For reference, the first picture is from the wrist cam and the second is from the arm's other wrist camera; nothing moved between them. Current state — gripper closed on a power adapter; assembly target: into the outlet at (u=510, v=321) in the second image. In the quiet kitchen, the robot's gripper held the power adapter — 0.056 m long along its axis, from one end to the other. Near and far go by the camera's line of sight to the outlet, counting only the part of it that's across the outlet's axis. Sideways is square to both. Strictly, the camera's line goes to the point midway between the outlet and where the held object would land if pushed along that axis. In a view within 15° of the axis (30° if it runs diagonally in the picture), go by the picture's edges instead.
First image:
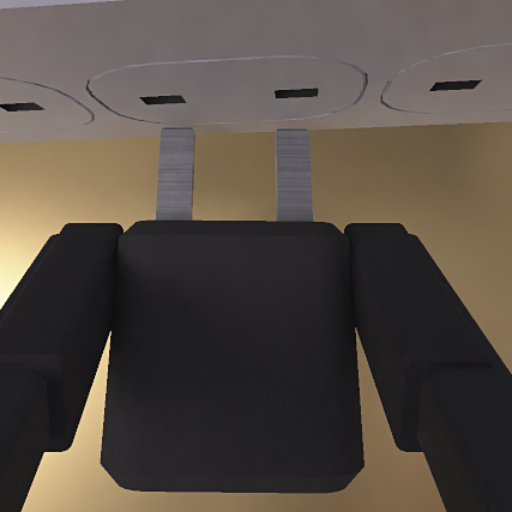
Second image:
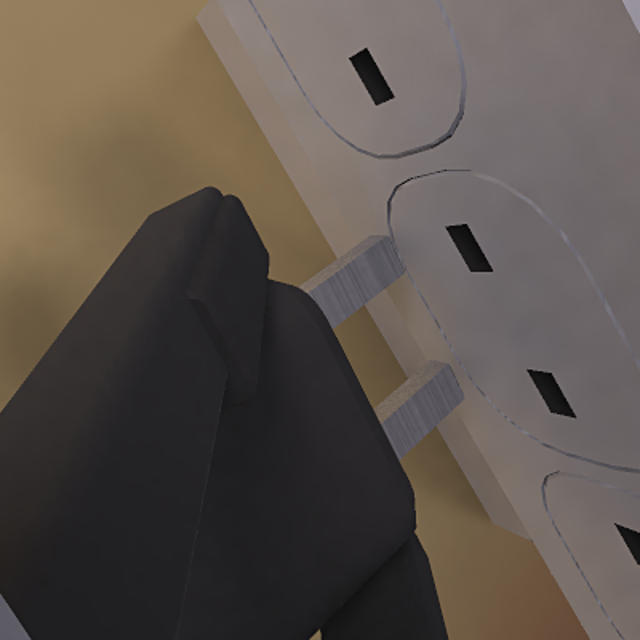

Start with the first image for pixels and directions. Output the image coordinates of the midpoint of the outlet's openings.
[229, 96]
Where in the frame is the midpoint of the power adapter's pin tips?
[235, 130]
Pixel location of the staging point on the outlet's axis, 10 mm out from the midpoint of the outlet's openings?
[230, 157]
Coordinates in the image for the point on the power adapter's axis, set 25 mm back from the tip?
[233, 266]
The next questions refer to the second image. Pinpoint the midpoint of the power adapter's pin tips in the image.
[420, 315]
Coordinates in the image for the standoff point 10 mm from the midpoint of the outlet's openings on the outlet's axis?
[457, 369]
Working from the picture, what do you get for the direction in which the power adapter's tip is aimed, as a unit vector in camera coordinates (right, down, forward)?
[0.76, -0.47, 0.46]
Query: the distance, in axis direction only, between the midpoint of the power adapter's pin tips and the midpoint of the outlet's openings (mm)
1
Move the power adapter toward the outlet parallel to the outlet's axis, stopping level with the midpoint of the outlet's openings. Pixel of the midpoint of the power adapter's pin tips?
[427, 310]
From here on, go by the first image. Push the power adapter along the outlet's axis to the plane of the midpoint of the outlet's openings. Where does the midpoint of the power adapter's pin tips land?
[234, 123]
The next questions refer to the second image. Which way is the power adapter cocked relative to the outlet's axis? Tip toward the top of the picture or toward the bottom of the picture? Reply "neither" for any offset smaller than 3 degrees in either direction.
neither
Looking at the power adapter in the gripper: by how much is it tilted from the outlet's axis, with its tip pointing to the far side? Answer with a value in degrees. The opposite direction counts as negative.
3
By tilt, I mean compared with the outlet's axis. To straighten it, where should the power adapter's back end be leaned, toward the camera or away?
It should be leaned away from the camera.
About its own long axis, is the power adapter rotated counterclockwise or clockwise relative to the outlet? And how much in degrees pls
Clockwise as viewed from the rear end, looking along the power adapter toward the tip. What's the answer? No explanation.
7 degrees clockwise
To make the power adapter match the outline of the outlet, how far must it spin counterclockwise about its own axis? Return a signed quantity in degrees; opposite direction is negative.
7
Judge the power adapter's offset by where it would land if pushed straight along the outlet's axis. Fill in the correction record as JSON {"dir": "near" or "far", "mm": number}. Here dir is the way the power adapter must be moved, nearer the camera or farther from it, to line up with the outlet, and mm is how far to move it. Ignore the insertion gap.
{"dir": "near", "mm": 16}
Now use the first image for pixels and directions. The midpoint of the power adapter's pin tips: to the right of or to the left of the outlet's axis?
Right
